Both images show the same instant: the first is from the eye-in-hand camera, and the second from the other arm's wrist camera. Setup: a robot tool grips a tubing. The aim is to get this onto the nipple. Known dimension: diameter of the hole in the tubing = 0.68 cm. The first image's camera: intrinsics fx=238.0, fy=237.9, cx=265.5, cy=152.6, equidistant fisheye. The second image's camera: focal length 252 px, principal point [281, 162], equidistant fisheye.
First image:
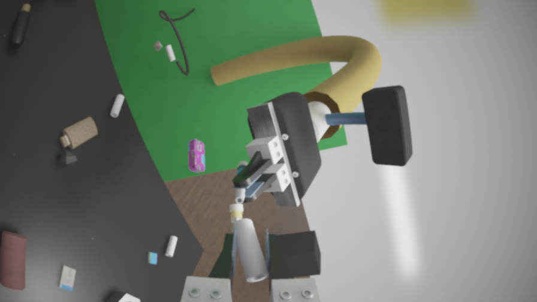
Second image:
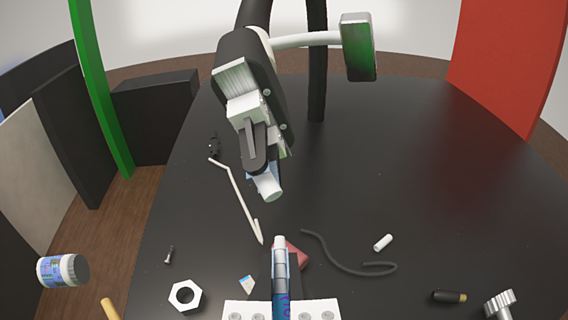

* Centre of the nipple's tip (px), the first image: [239, 200]
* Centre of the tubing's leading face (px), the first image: [242, 224]
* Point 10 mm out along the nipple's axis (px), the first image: [238, 208]
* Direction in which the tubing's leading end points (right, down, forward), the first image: [-0.29, -0.65, 0.71]
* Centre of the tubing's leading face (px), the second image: [274, 196]
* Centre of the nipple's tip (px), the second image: [279, 237]
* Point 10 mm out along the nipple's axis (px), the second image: [279, 219]
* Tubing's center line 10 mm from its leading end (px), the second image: [265, 182]
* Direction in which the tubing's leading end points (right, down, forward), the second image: [0.48, 0.76, -0.43]
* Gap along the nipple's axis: 23.1 mm
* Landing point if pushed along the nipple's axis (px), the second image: [274, 236]
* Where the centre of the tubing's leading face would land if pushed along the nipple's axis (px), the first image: [243, 203]

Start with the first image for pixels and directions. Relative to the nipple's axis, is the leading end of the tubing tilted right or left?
Left

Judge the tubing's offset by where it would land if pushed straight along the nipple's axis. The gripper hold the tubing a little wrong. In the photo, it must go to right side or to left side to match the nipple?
Left side

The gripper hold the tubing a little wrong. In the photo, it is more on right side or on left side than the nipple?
Right side

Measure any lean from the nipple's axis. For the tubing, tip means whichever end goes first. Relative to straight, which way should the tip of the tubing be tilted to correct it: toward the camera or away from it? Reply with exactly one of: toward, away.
away

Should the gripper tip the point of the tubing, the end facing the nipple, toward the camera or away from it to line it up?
Away from it

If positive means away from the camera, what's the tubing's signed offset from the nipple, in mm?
+1.9 mm

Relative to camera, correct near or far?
Near

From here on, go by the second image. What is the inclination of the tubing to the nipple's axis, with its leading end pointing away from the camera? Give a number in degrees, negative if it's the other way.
+7.6

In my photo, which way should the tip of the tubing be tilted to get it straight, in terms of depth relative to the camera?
Toward the camera
